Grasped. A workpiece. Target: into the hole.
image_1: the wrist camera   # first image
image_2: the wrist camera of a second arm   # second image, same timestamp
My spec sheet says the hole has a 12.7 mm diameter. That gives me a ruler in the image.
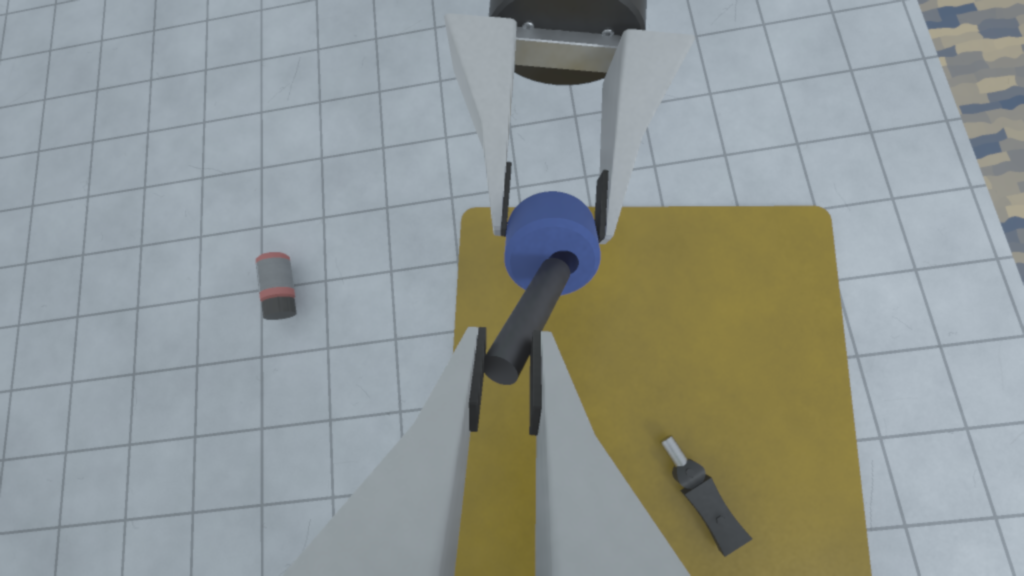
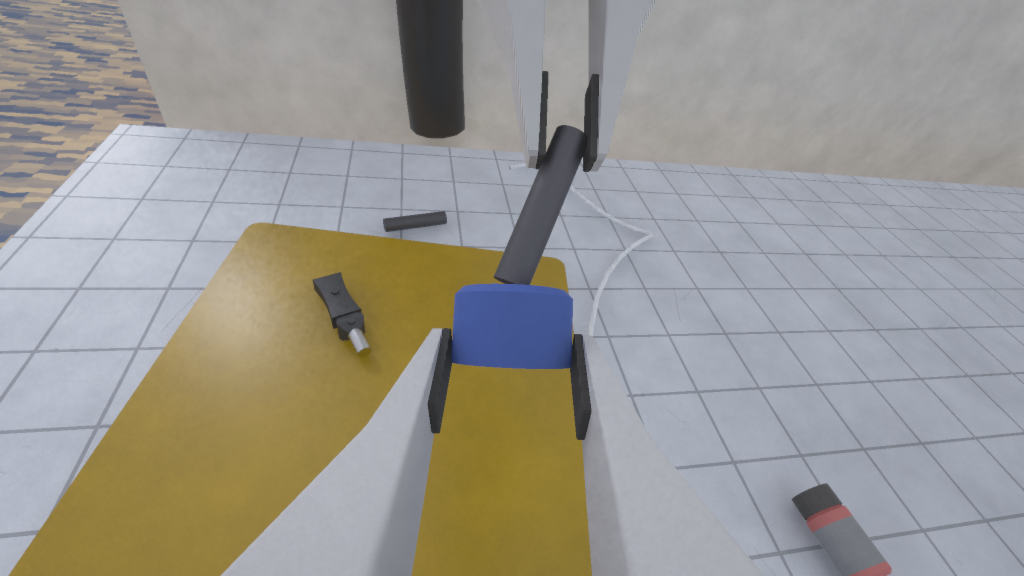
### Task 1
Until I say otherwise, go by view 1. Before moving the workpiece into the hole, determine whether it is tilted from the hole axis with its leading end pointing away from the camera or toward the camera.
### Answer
away

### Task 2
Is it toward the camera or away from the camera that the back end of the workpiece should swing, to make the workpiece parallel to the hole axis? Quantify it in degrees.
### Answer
3.7° away

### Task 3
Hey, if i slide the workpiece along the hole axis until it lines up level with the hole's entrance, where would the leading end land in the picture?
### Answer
[555, 267]

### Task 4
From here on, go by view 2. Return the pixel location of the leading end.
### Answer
[510, 284]

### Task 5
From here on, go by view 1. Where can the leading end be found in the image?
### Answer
[555, 271]

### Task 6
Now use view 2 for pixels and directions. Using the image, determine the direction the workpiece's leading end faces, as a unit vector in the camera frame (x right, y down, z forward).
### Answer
[-0.38, 0.92, -0.11]

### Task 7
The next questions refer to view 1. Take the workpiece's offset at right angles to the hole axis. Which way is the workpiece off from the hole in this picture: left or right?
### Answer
left

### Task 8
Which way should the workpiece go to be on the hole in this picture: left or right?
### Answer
right

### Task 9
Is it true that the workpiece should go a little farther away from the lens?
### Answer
No

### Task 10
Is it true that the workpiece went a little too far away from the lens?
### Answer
Yes

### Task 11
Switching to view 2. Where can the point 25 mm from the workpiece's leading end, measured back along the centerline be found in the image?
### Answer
[538, 216]

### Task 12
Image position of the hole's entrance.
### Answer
[501, 289]

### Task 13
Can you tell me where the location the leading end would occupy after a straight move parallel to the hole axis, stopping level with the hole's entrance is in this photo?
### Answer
[510, 290]

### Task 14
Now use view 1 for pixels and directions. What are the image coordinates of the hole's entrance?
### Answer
[562, 263]

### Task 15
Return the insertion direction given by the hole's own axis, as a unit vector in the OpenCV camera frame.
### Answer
[0.04, -0.63, 0.78]

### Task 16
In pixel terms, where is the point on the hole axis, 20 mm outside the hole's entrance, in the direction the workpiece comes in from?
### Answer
[565, 295]

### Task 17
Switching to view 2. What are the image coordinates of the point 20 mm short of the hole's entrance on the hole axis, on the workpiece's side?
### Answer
[504, 230]
